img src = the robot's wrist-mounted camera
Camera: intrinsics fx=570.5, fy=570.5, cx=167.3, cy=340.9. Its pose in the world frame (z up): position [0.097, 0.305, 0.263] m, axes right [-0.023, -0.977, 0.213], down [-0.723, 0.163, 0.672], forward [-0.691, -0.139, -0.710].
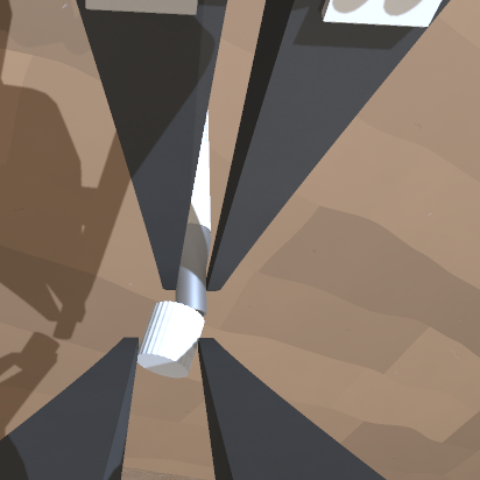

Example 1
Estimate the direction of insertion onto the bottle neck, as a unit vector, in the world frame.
[0.50, -0.20, -0.84]
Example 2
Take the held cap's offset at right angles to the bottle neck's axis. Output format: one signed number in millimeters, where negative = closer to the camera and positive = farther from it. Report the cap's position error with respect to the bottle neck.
-9
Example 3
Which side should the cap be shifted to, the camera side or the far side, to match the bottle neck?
The far side, 9 mm.
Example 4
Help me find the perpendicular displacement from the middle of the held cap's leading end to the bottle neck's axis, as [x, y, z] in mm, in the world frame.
[-7.5, -4.9, -3.3]
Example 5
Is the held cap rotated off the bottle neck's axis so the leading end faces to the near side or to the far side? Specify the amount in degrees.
far side, 7°
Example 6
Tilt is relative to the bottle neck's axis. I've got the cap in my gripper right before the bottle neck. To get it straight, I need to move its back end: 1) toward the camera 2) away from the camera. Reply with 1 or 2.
2
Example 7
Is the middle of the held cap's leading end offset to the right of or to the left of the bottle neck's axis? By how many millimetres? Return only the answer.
left, 4 mm
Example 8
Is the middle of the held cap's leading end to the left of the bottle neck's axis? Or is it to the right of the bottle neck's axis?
left
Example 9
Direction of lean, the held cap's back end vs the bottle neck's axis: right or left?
left
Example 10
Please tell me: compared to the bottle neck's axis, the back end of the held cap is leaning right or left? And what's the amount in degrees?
left, 16°
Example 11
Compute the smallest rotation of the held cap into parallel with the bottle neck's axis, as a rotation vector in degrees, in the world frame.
[14, -5, 10]
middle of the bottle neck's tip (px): (191, 314)
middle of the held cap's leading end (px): (178, 315)
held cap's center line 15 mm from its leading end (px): (164, 357)
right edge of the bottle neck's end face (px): (206, 314)
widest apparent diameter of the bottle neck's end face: 31 px
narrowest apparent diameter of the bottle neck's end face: 10 px
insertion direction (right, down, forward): [0.00, -0.96, 0.28]
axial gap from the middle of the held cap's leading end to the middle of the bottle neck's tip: 3 mm
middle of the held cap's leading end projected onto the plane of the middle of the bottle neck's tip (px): (178, 305)
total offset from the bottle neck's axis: 10 mm
